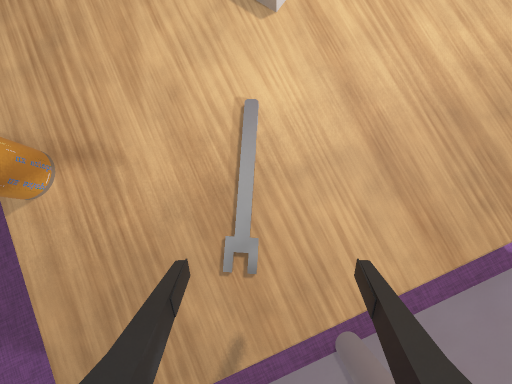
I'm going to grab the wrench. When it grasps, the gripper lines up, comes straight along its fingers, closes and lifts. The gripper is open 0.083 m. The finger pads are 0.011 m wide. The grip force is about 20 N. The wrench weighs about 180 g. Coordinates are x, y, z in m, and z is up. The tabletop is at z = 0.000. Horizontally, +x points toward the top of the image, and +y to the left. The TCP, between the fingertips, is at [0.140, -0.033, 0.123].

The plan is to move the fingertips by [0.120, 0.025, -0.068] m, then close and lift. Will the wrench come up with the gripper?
No

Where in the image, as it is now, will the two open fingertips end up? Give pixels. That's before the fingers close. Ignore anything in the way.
[189, 106] and [290, 103]

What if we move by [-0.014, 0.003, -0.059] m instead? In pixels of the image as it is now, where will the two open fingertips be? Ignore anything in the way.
[208, 275] and [325, 275]

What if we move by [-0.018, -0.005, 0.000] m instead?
[197, 303] and [367, 305]
